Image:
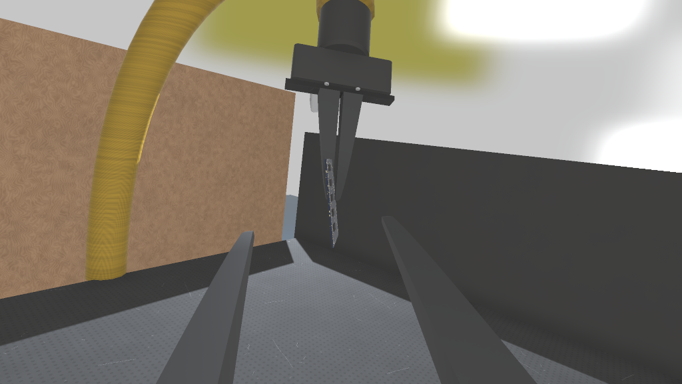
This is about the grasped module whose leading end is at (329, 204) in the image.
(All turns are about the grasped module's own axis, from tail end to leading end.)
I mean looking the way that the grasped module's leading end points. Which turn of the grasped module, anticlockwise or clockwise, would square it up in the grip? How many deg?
11° anticlockwise
